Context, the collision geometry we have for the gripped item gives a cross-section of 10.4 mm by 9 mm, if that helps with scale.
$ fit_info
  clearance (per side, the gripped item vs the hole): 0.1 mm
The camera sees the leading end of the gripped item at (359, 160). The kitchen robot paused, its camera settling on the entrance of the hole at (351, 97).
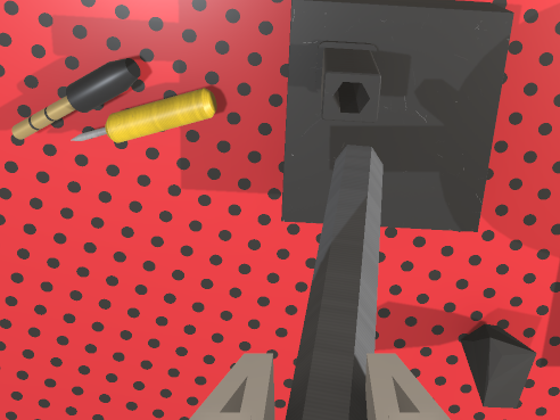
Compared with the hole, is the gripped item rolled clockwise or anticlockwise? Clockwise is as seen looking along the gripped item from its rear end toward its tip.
anticlockwise
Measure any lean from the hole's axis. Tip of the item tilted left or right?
Right
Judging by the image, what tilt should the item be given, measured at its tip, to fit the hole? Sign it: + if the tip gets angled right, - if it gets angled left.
-11°
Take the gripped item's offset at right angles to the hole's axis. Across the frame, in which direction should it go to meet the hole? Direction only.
right
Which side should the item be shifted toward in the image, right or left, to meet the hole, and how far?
Right, 0.7 mm
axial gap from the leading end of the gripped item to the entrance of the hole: 29.3 mm
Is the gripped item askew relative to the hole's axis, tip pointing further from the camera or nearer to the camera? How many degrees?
9 deg nearer
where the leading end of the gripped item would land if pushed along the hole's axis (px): (350, 107)
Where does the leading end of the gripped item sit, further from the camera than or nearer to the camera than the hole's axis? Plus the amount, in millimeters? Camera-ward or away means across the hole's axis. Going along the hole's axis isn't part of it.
2.9 mm further
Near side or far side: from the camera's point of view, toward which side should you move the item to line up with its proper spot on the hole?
Near side
